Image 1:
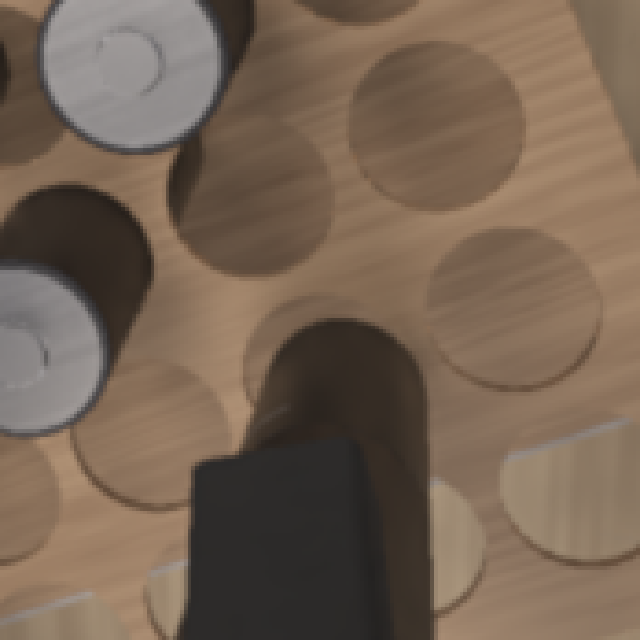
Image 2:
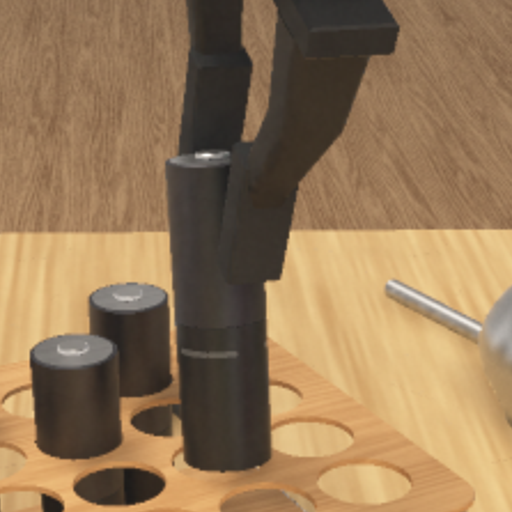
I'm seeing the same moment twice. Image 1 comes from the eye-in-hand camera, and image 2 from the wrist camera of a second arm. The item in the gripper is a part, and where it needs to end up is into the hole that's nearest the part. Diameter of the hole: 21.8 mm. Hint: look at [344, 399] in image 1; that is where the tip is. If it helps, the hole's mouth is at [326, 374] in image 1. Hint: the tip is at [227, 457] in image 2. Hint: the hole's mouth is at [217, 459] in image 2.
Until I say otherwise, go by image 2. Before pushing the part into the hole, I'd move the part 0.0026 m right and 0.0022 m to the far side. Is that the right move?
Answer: Not yet. That move goes the wrong way. Tilt the part's rear end 2 degrees right and 8 degrees to the near side, pivoting on its tip. Move the part 0.0026 m left and 0.0022 m to the far side. Then push it straight in.
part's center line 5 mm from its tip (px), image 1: [342, 414]
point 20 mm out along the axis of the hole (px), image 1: [318, 463]
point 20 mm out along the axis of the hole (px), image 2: [215, 382]
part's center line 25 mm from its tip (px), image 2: [222, 355]
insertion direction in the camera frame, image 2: [0.03, 0.88, 0.47]
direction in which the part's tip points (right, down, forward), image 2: [0.06, 0.94, 0.34]
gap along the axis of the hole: 0.0015 m
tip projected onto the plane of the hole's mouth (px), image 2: [228, 463]
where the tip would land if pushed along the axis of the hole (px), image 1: [345, 393]
